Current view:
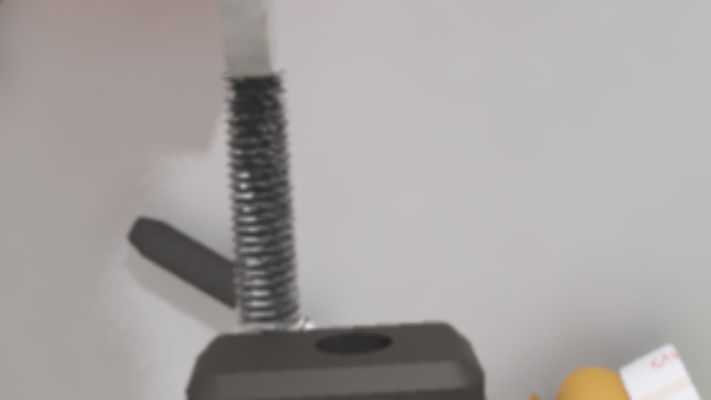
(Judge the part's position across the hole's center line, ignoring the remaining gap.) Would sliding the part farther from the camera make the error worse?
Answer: Yes
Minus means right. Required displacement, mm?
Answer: -7 mm
